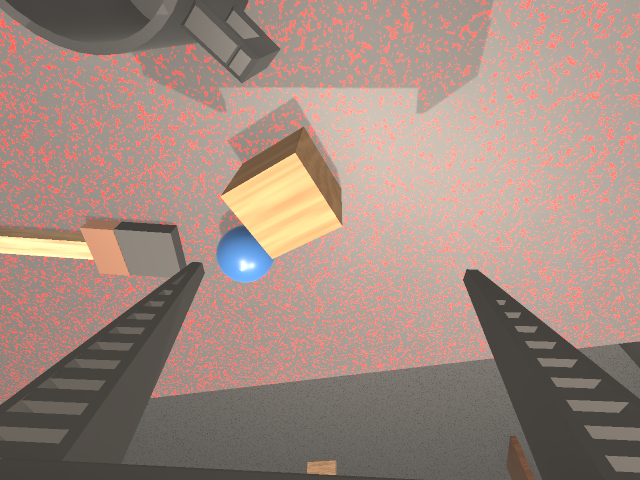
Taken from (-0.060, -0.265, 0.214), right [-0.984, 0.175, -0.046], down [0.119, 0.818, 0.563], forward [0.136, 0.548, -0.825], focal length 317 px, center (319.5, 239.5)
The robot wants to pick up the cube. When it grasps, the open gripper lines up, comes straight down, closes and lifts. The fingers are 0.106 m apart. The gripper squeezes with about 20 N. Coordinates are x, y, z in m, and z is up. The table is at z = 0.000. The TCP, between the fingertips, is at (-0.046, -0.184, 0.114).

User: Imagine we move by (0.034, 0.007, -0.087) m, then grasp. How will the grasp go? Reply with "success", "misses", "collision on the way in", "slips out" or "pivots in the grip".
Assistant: success

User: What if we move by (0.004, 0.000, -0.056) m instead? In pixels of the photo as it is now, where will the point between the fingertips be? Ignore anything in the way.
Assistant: (326, 206)

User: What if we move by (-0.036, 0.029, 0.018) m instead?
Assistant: (434, 347)

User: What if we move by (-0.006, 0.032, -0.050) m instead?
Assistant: (351, 256)

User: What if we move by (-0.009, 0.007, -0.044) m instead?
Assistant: (351, 225)

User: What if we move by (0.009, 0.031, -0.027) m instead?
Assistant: (325, 284)

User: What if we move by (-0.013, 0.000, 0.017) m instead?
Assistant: (367, 297)

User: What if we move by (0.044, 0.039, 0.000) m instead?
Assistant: (255, 341)

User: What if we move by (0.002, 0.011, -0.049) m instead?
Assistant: (332, 228)
